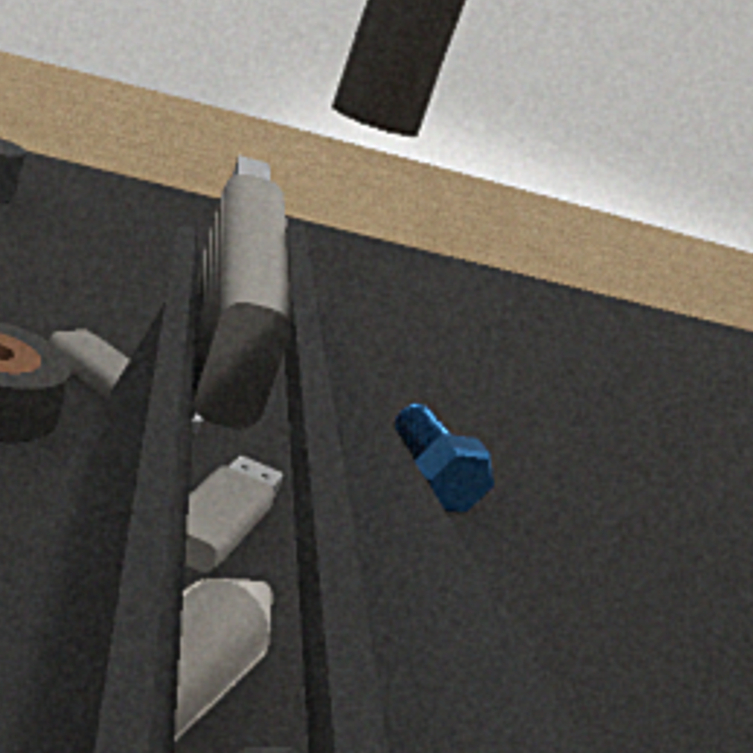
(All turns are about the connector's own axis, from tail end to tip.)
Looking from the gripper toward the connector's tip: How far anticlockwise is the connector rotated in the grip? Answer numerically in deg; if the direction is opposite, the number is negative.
-17
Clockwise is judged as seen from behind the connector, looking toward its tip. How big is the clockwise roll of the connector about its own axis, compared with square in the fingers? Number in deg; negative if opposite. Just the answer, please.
+17
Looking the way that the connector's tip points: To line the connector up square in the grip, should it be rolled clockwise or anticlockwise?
anticlockwise
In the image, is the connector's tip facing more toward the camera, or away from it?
away
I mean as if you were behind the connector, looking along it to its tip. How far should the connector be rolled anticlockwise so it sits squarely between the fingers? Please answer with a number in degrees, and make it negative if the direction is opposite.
+17
